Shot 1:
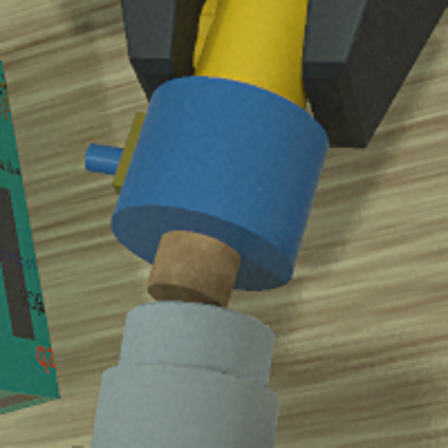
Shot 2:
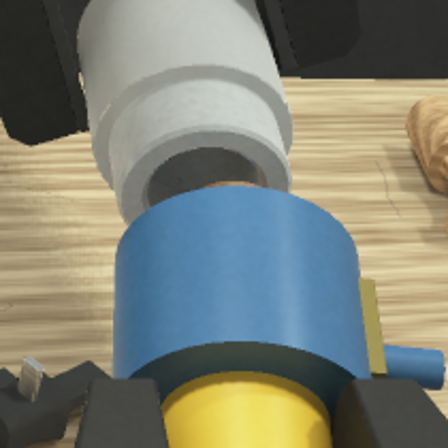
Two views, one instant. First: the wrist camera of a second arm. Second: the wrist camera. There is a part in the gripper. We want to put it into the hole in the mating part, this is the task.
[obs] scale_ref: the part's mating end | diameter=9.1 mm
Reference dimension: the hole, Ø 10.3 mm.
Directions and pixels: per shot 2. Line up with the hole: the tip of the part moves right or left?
Left

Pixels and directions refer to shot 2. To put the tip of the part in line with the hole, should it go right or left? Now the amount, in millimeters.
Left, 2.0 mm

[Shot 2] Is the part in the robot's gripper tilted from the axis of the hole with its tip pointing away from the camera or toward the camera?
Toward

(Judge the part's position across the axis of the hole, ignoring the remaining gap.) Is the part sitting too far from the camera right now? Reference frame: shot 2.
Yes

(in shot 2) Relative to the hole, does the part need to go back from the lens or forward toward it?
Forward toward the lens, 0.7 mm.

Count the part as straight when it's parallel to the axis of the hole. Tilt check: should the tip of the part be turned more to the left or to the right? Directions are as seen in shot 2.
left

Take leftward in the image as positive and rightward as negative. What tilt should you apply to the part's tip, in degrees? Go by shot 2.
8°
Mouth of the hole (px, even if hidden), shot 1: (200,323)
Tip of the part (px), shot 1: (185,300)
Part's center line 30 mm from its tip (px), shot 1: (258,63)
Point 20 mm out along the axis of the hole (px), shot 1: (226,150)
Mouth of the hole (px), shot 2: (204,194)
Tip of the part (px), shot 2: (232,213)
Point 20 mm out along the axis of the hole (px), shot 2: (243,365)
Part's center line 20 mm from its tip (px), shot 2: (242,403)
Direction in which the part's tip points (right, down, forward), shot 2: [0.12, -0.64, 0.76]
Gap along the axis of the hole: 2.4 mm
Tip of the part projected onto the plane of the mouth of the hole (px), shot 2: (227,194)
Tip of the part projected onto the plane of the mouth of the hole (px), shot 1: (182,321)

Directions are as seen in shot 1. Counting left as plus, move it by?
-2.0 mm
